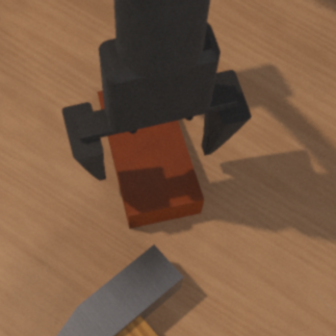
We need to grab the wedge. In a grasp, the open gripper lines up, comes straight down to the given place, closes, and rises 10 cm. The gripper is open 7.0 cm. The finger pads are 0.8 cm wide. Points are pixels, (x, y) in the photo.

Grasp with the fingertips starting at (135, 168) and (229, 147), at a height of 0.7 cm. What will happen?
A finger hits the wedge on the way in.
